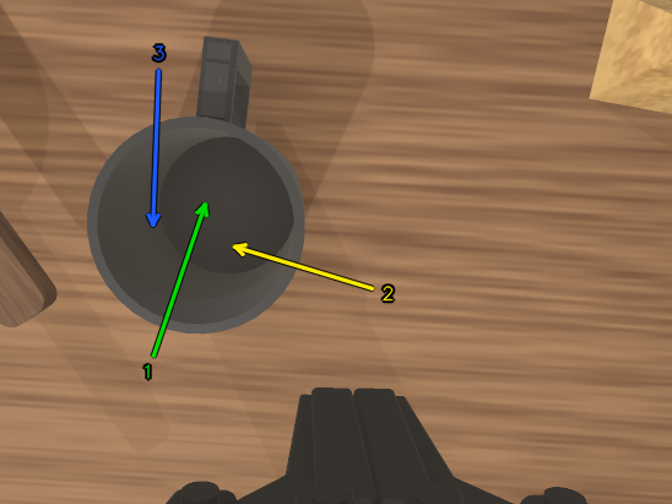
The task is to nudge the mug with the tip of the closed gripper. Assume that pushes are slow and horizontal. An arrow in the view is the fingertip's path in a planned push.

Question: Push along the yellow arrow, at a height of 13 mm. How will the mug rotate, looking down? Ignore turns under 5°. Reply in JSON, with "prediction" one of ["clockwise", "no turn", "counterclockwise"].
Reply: {"prediction": "clockwise"}
